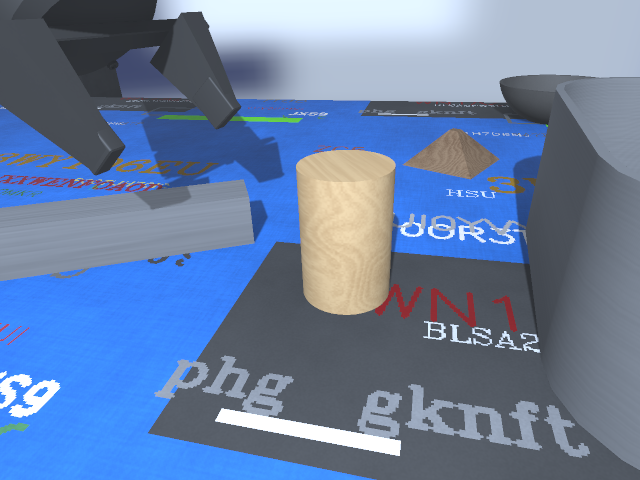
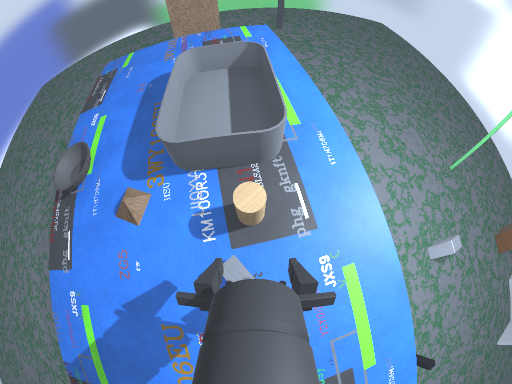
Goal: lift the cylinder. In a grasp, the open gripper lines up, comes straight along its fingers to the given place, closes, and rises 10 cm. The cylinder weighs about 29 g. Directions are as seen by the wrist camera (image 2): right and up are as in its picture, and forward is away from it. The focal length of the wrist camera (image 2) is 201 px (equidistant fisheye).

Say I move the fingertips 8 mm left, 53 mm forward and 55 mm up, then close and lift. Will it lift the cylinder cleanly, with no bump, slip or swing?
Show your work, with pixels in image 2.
Open fingertips: (223, 201) and (275, 201)
Their height above the table: 31 mm
Way in: clear.
The fingers overlap it by 29 mm from their tips.
Width at the pads: 33 mm
Once gripped, the pads press on it head-on.
Weight: about 29 g
Center of mass: (250, 205)
The pads can hold that.
Answer: Yes.

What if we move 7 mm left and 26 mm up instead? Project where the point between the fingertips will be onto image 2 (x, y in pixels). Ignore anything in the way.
(247, 238)

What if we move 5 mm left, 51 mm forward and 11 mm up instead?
(251, 240)
